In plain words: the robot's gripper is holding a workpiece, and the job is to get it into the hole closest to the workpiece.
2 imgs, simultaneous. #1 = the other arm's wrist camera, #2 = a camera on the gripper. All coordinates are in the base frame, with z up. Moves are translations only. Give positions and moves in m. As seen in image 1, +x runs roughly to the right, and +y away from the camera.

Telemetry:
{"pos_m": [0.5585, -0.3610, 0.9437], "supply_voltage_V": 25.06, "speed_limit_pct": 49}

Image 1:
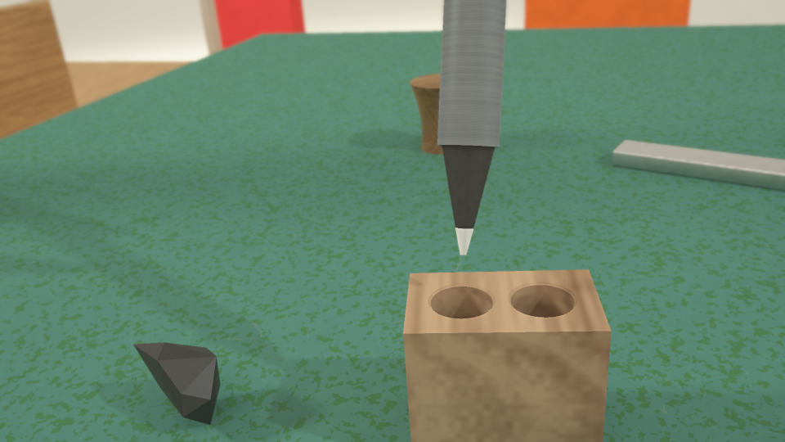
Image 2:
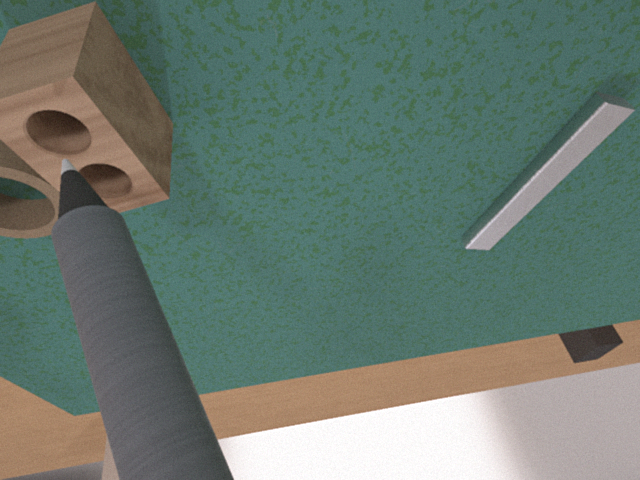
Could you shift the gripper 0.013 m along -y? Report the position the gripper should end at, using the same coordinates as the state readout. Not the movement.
[0.5585, -0.3740, 0.9437]

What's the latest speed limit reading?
49%
